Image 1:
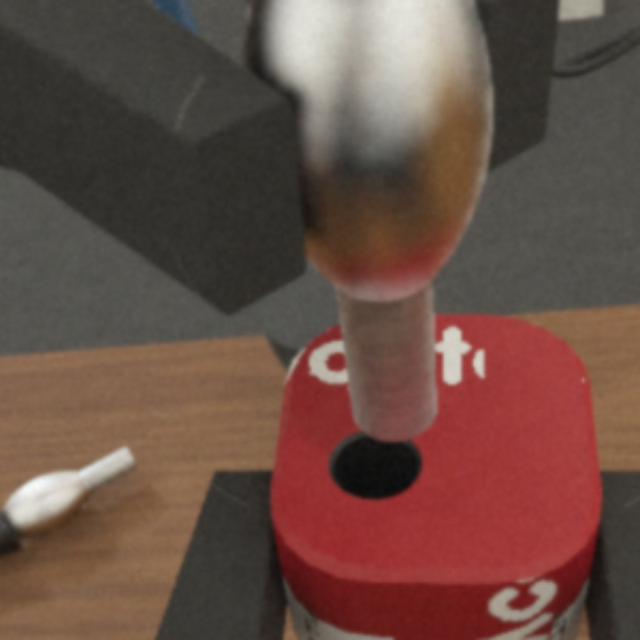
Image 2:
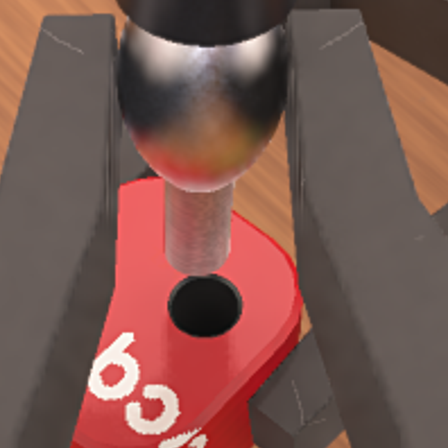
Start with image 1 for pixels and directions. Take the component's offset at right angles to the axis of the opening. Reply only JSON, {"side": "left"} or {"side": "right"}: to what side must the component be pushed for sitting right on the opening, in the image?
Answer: {"side": "left"}
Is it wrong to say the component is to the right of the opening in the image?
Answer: No
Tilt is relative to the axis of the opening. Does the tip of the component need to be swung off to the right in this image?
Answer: No.
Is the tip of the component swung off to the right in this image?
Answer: Yes.
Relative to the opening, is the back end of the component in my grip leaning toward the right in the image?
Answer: No
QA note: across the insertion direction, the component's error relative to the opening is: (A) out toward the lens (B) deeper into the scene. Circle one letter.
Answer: A
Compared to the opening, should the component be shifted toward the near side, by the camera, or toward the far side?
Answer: Toward the far side, 1.0 mm.
